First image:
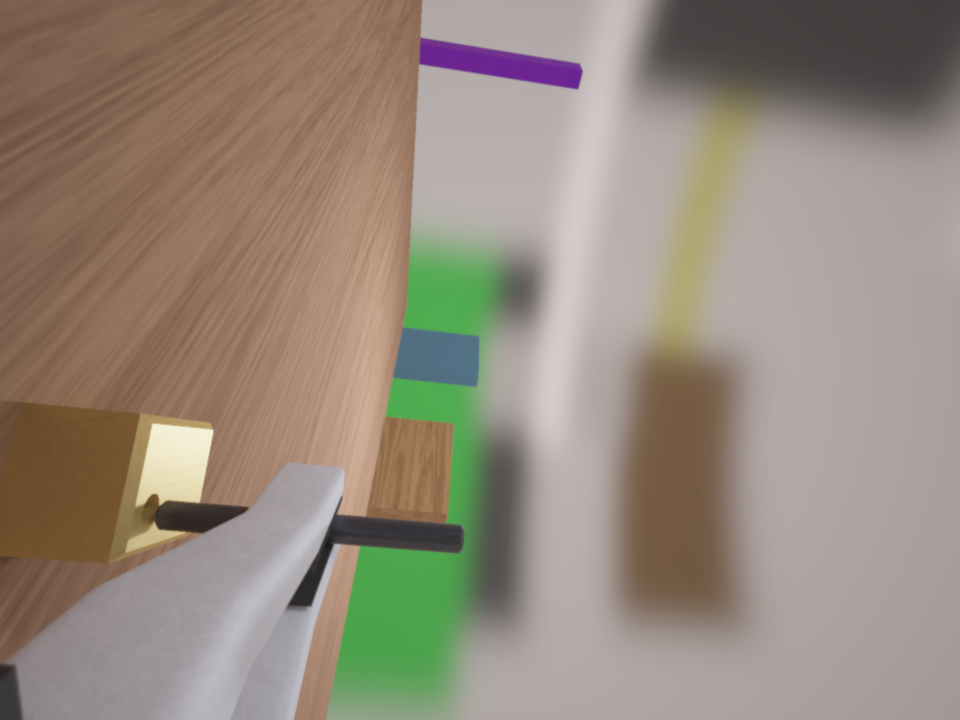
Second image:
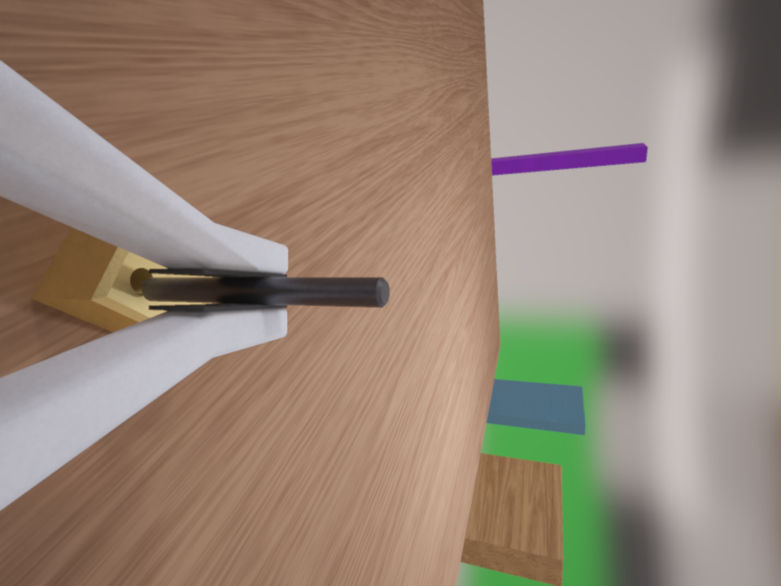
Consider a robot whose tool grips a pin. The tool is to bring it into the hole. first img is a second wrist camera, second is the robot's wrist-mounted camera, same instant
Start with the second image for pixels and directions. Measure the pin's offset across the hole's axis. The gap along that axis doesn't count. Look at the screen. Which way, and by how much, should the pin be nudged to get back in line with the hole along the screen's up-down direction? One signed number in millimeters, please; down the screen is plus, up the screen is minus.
-2 mm
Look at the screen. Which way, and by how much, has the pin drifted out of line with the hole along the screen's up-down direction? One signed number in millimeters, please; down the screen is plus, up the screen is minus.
+2 mm
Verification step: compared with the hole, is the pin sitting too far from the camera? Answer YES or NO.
YES
